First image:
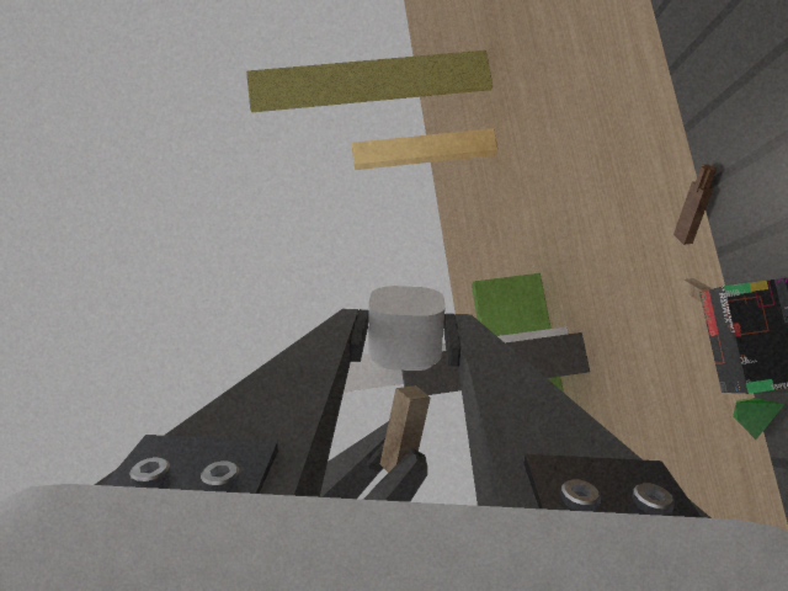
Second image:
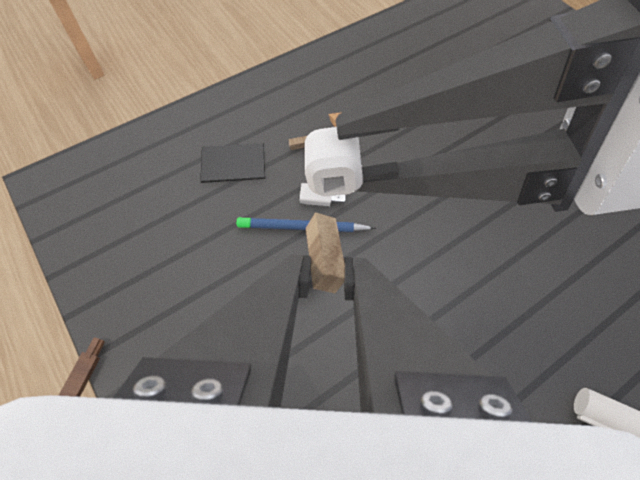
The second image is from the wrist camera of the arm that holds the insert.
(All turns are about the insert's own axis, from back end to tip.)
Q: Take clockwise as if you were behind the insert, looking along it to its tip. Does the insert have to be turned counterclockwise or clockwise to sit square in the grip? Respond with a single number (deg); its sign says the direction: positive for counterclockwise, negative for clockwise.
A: 25

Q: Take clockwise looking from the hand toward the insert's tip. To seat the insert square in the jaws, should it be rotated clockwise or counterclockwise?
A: Counterclockwise

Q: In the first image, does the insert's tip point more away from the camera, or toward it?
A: Toward

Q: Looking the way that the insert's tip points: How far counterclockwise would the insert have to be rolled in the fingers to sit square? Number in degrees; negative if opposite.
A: 25
